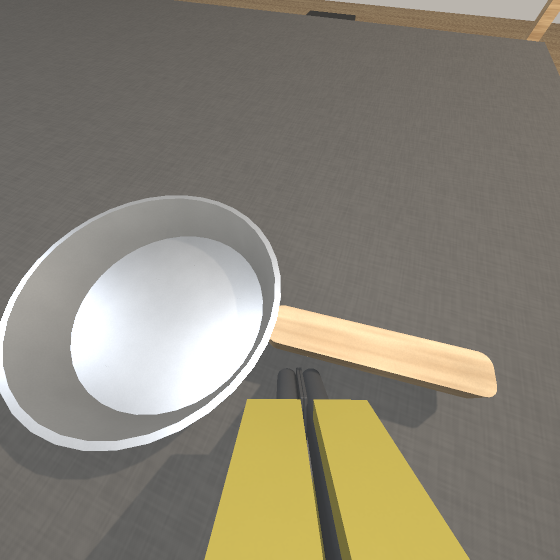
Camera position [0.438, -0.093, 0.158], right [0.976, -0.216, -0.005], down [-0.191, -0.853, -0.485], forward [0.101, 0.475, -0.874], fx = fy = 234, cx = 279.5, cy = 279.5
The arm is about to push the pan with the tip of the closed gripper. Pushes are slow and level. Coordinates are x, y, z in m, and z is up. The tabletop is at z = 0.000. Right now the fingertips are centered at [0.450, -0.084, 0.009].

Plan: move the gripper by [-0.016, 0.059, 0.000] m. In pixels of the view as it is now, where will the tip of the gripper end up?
[254, 300]

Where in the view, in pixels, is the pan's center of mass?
[177, 307]

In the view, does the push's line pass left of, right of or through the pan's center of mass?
Right of it

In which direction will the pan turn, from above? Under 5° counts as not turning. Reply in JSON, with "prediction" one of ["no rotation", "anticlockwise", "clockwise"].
{"prediction": "anticlockwise"}
